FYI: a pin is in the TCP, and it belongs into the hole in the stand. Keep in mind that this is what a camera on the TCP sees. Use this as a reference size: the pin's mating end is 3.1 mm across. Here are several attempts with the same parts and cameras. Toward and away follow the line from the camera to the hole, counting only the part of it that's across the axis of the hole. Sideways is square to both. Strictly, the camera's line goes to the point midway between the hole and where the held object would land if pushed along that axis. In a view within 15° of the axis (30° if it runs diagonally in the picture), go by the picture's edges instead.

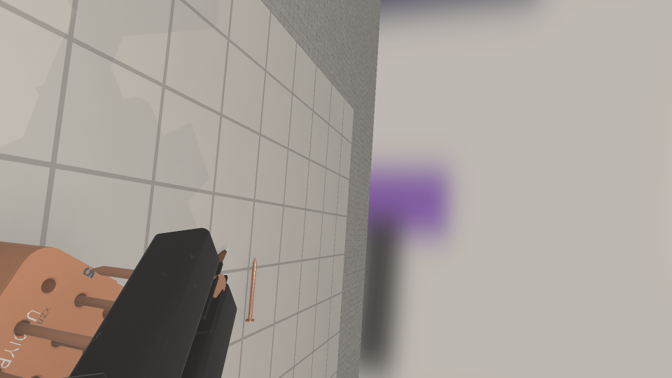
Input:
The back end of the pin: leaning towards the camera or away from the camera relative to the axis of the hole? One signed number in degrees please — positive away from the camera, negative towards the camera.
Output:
0

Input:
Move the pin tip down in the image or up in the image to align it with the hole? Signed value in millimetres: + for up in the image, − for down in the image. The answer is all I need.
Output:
-7.2

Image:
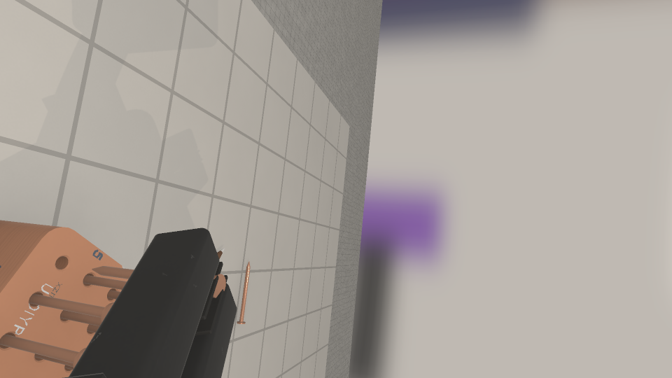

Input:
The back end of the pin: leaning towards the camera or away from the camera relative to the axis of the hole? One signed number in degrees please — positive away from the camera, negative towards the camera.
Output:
-1

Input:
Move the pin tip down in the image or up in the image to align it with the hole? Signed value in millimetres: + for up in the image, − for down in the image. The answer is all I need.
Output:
0.6

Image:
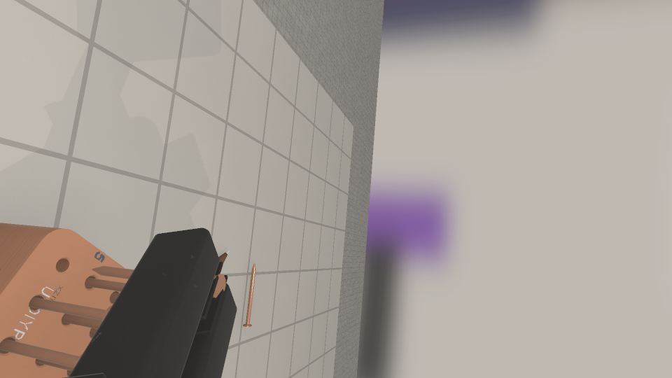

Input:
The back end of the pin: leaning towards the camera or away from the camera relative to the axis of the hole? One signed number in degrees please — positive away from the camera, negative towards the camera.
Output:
0

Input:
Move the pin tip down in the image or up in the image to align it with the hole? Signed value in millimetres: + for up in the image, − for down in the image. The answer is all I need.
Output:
0.0

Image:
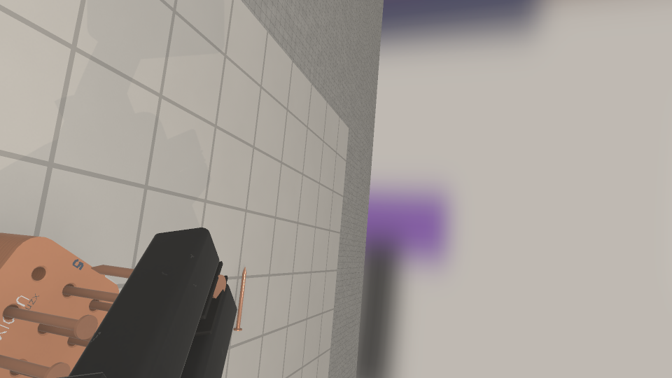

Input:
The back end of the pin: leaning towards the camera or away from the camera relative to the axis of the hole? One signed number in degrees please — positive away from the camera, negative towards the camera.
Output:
1

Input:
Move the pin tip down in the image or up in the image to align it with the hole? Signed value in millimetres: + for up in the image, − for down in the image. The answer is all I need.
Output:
-4.2

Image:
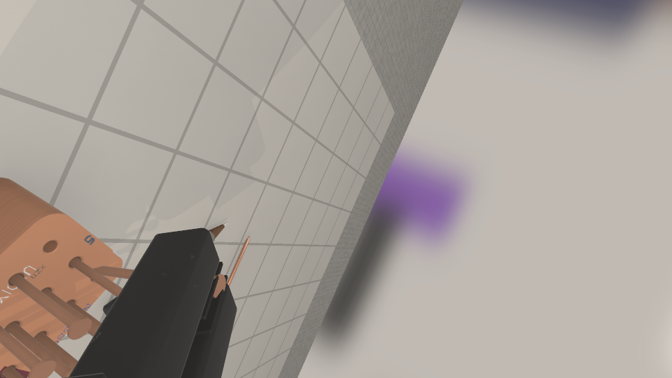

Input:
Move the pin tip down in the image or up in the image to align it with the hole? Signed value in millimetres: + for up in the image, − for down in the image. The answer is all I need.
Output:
-1.5

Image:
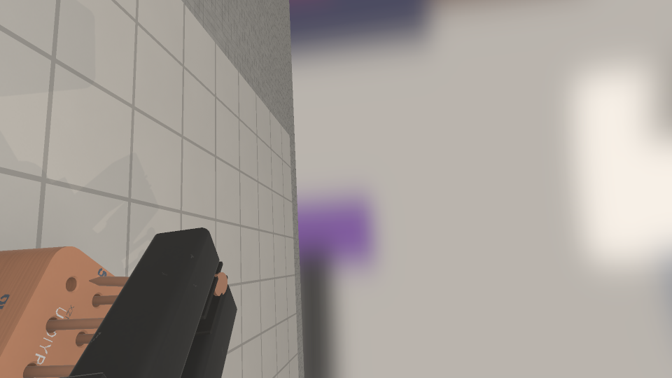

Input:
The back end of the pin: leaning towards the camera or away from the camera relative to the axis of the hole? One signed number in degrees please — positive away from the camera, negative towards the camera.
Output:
-8

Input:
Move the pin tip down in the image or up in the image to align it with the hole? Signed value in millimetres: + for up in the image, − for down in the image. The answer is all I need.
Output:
-0.9

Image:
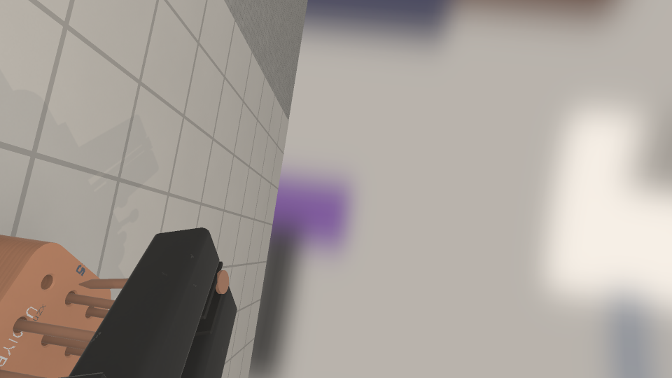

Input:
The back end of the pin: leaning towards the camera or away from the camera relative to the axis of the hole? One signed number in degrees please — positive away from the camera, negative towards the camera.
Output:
-9

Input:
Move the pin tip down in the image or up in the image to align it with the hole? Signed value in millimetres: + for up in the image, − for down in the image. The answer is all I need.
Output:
-0.9

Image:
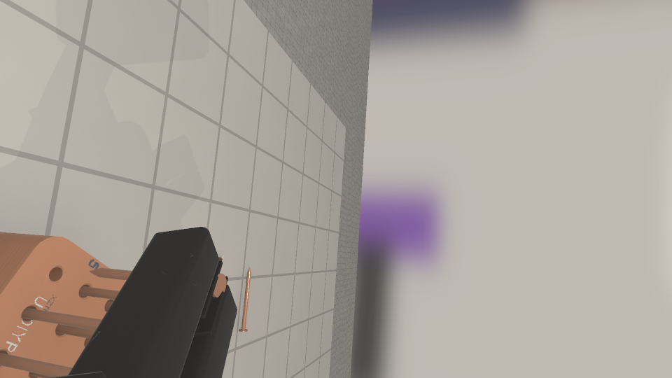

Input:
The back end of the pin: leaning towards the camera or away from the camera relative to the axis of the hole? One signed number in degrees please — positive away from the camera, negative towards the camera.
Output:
0

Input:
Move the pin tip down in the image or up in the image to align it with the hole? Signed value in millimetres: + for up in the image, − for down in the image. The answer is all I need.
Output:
-2.1
